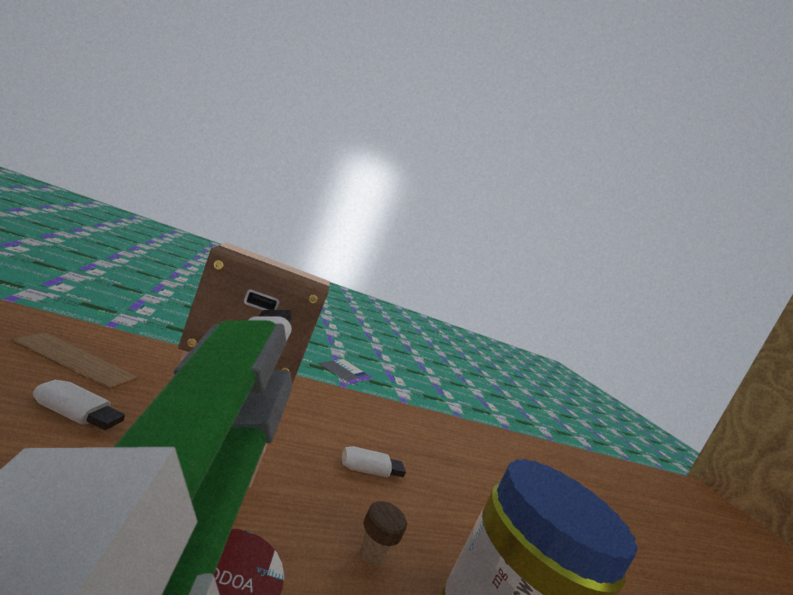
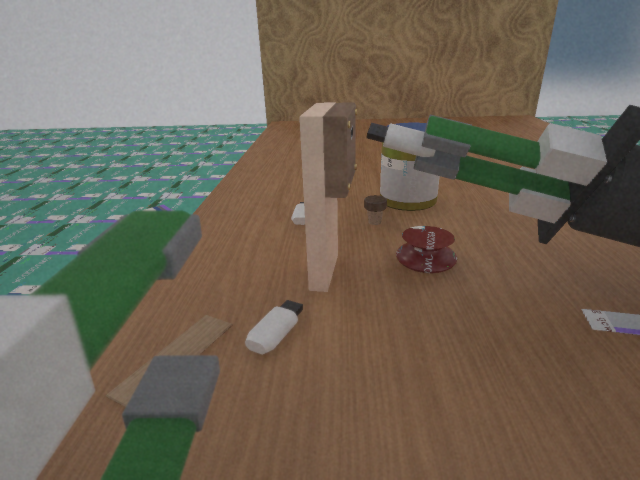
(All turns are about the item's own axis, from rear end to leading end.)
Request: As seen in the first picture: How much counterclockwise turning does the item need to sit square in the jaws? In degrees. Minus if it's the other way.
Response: 0

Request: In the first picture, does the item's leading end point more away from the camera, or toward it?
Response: away
